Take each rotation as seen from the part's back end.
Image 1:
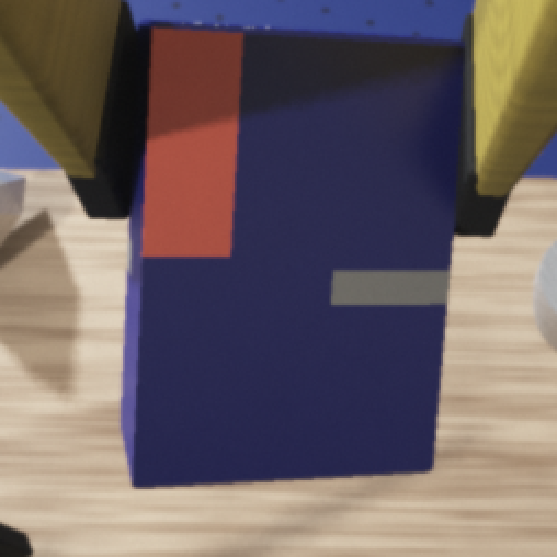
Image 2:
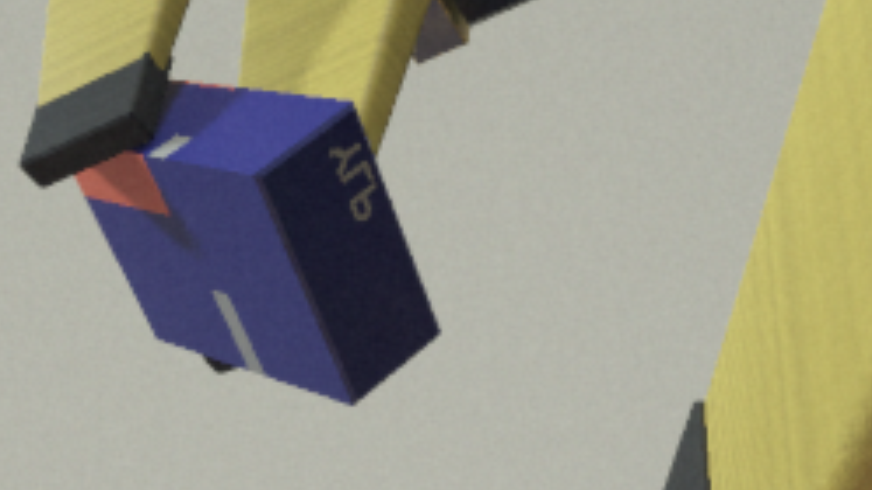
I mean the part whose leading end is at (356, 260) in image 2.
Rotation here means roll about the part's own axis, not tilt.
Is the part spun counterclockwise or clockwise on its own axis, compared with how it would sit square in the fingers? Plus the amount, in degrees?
counterclockwise, 17°
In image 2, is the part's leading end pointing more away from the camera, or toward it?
toward
